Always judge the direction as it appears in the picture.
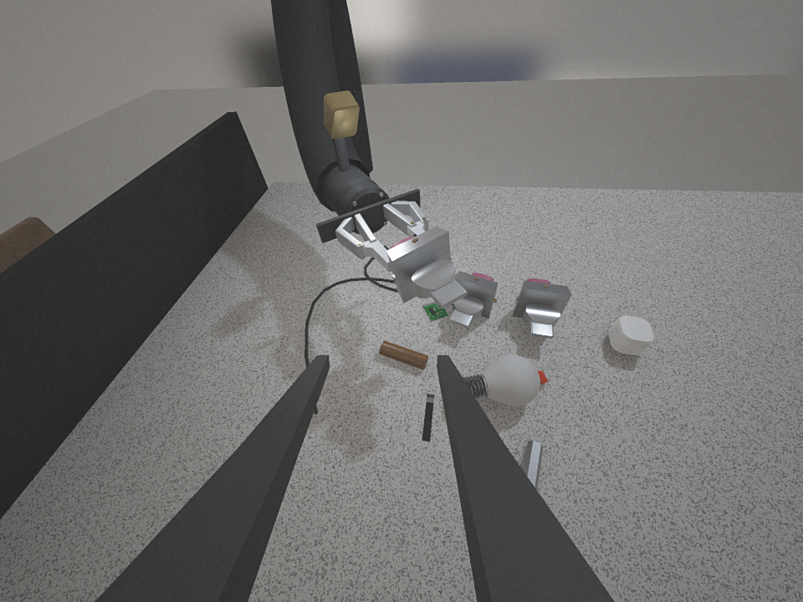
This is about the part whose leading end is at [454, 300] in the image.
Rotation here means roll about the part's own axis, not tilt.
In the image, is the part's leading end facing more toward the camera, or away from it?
toward
